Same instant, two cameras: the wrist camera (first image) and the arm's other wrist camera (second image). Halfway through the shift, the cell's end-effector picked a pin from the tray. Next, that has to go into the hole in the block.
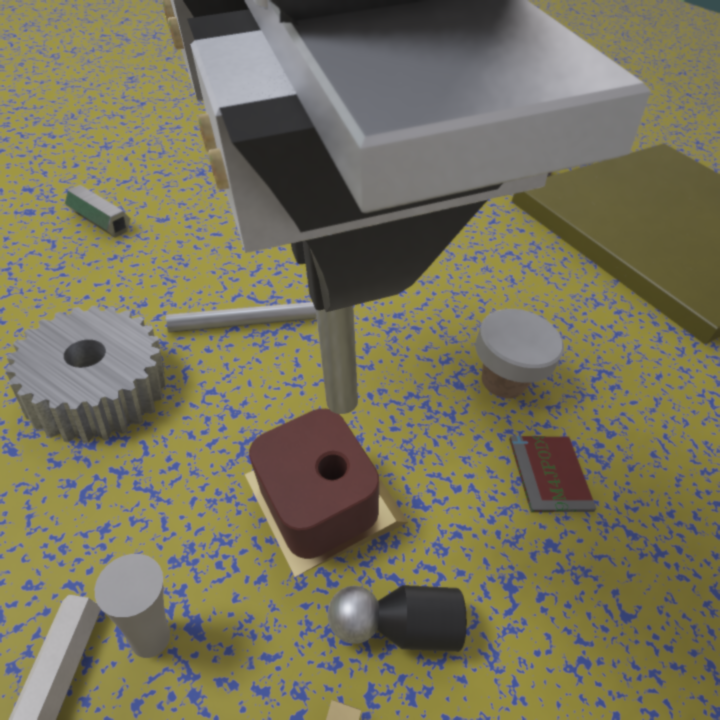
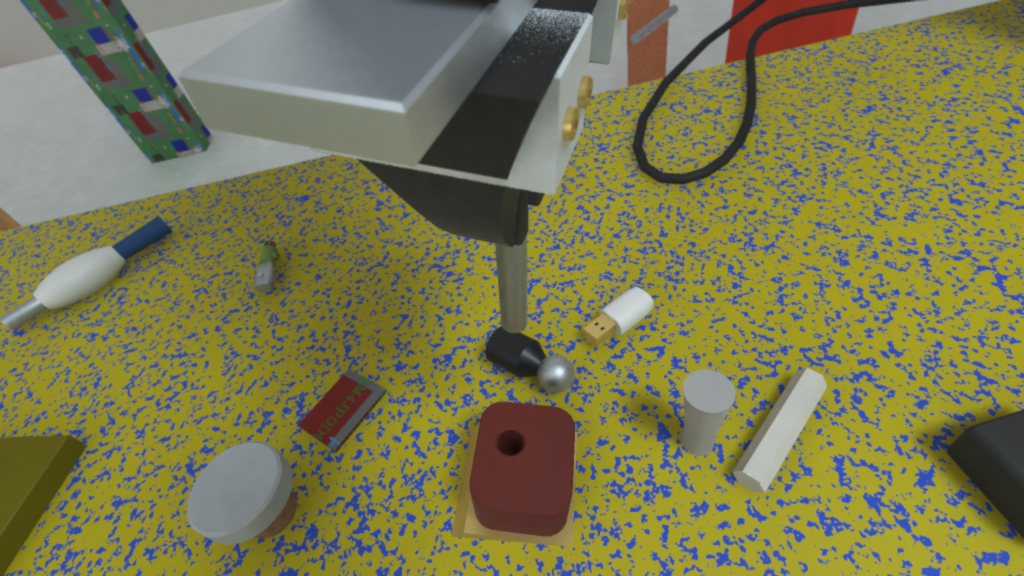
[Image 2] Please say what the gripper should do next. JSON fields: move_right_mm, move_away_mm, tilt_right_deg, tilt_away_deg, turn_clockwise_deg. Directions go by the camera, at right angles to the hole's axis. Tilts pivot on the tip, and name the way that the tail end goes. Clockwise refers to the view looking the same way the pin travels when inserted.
{"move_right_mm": -2.3, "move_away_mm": -12.0, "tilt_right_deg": 1, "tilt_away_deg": 1, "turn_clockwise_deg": 0}
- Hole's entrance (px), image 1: (332, 465)
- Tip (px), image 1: (342, 401)
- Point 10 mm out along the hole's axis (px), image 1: (330, 449)
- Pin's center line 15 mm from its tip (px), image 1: (338, 359)
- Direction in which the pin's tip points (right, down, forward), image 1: [0.03, 0.65, 0.76]
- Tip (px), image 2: (514, 322)
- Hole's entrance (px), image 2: (510, 441)
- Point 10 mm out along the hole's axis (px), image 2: (509, 427)
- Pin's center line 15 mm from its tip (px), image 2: (512, 287)
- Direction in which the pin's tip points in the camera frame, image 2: [0.03, 0.65, 0.76]
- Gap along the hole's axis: 49.6 mm
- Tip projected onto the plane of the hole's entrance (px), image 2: (516, 408)
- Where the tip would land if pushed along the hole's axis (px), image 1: (349, 497)

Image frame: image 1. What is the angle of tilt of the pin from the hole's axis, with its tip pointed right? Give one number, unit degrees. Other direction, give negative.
0
